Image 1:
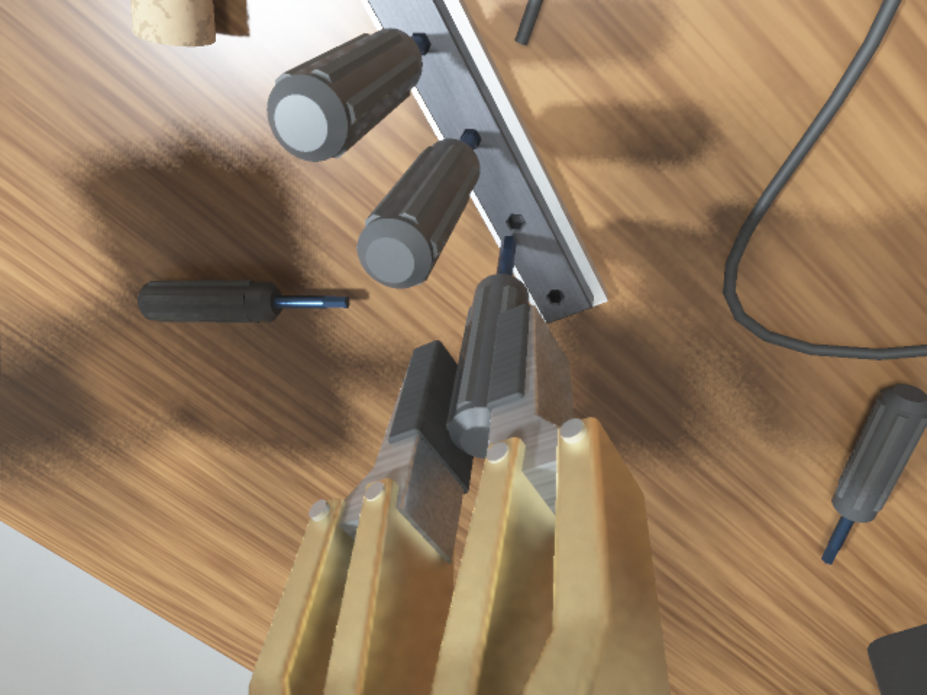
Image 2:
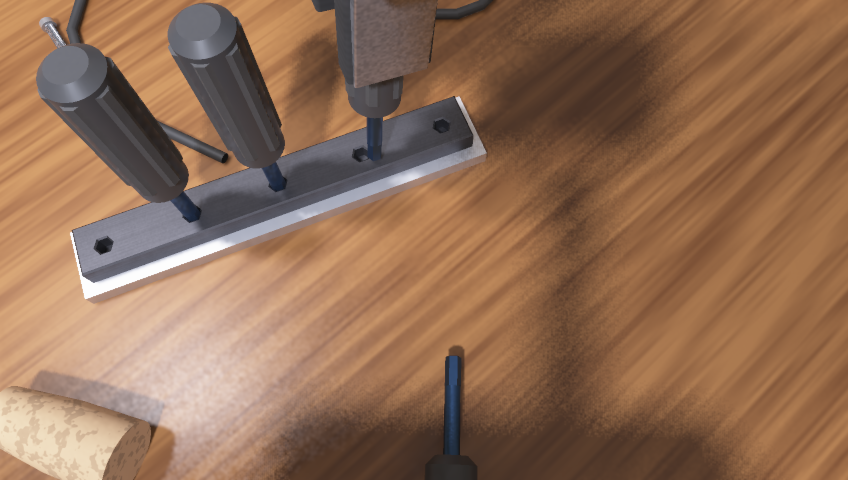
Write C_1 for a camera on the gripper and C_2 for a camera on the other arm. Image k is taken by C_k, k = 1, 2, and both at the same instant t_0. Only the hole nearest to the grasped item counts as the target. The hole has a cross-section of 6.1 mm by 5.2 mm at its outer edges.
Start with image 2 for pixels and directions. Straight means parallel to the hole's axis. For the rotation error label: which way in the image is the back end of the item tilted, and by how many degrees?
Right, 5°
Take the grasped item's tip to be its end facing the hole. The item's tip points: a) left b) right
a
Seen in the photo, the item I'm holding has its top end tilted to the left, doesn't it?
No
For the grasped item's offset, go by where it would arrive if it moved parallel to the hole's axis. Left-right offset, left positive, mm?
-4.7 mm
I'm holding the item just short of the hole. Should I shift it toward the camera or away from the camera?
I should shift it away from the camera.
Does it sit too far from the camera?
No.
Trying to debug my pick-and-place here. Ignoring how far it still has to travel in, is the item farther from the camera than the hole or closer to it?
Closer
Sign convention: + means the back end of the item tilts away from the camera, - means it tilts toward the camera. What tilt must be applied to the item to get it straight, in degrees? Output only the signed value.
-3
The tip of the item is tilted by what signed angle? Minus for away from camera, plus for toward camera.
+3°
